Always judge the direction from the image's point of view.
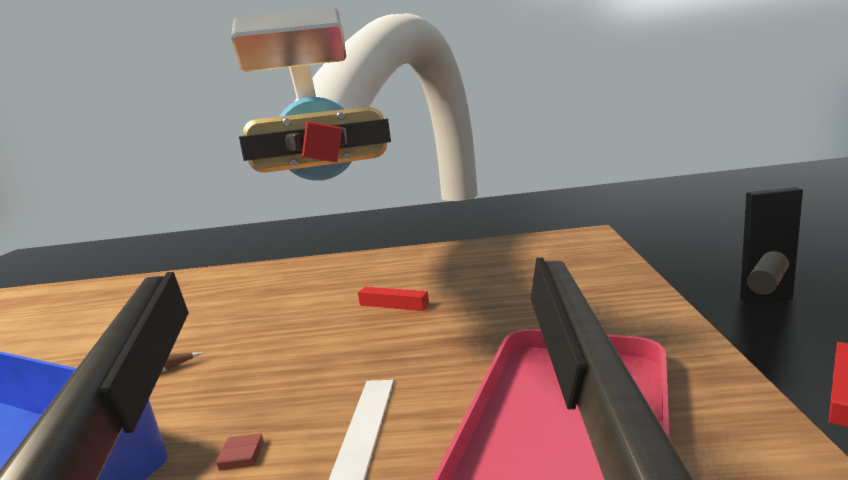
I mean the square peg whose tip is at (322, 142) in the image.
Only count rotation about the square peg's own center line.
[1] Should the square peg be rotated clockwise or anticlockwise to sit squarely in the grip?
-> anticlockwise
